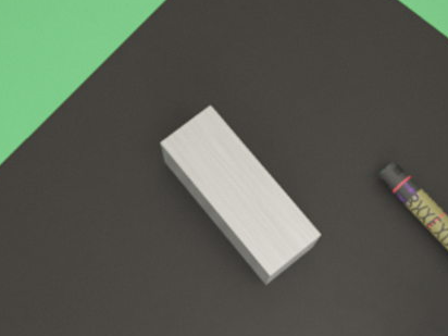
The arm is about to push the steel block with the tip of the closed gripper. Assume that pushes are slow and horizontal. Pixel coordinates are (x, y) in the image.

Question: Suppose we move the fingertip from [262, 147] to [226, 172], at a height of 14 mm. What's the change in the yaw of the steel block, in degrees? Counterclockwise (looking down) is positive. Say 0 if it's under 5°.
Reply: 18

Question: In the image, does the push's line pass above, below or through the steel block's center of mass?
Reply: Above it

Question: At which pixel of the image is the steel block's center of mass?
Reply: [238, 196]

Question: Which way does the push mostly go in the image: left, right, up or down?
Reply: left
